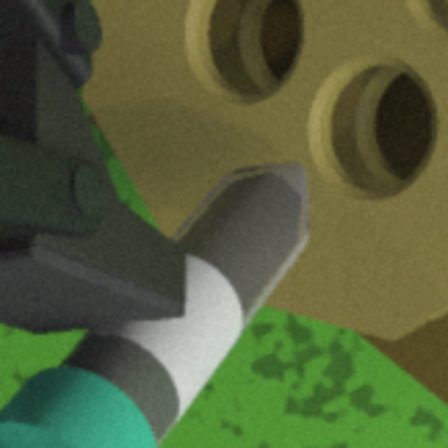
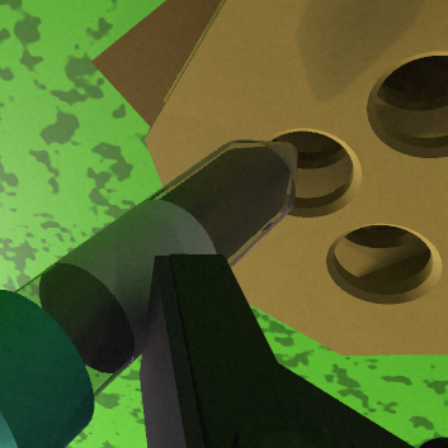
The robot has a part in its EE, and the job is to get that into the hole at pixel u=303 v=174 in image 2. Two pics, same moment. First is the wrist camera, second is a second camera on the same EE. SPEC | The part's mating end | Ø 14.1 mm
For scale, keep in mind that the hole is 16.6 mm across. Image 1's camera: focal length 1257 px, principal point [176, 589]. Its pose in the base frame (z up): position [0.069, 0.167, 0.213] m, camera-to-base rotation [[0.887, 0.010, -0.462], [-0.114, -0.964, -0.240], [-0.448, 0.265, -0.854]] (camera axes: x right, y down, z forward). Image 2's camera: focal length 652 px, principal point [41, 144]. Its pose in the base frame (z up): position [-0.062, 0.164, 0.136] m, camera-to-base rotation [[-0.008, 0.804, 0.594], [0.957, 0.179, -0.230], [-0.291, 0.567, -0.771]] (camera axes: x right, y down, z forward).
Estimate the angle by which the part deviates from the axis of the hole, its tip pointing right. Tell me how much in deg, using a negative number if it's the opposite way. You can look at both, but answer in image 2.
21

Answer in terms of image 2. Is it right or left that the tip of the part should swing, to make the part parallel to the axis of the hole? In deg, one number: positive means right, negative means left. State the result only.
-21

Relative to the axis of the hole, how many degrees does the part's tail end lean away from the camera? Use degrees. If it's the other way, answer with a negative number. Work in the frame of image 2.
-5

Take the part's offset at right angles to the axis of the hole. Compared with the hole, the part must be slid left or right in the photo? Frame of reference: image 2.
Right

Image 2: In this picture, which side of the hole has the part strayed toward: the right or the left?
It has strayed toward the left.

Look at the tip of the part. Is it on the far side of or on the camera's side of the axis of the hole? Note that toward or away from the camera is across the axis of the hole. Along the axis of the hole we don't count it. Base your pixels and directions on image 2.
Camera's side

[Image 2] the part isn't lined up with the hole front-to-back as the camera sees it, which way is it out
forward, toward the camera
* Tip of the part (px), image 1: [294, 173]
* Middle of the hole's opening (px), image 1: [371, 129]
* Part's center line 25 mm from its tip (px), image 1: [221, 265]
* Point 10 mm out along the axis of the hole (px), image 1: [343, 132]
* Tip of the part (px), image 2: [287, 152]
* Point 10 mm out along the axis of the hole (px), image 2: [300, 206]
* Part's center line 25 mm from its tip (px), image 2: [208, 216]
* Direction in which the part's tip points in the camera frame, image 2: [0.68, -0.36, 0.64]
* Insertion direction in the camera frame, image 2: [0.36, -0.50, 0.79]
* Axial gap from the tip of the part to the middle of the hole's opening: 8.0 mm
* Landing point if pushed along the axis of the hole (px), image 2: [290, 129]
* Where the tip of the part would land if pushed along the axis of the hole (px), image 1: [318, 169]
